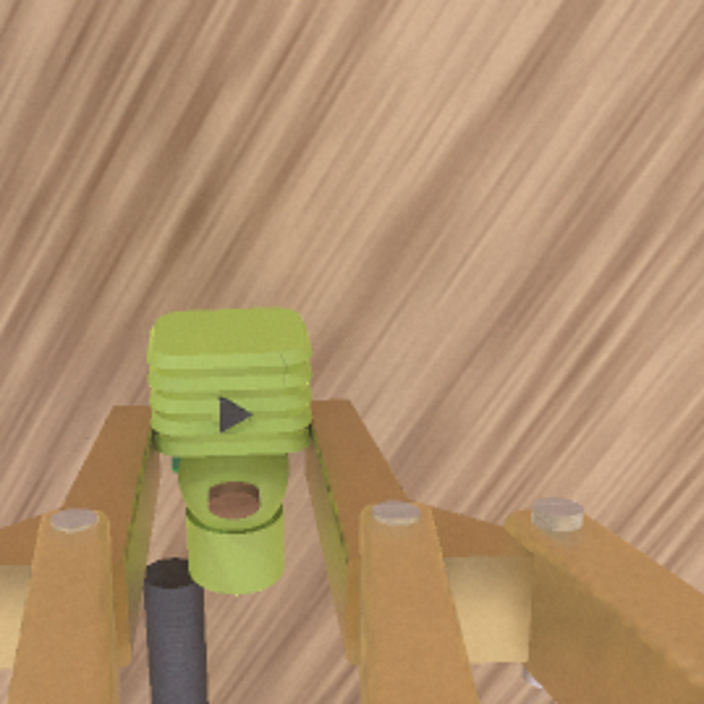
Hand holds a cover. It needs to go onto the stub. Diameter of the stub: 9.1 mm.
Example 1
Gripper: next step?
Tilt the cover's back end 4° to the far side, pivoting on its leading end. Shift the cover 0.96 cm left. Then slide it straight on.

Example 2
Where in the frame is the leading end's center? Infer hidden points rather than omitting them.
(236, 568)

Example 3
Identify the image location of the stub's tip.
(172, 572)

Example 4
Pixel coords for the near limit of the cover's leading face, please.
(239, 595)

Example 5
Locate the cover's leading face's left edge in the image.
(189, 570)

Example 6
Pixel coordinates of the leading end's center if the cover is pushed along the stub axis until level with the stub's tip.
(236, 571)

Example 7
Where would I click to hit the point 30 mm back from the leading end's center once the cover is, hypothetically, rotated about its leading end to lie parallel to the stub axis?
(230, 378)

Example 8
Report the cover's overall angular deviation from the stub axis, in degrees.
4°
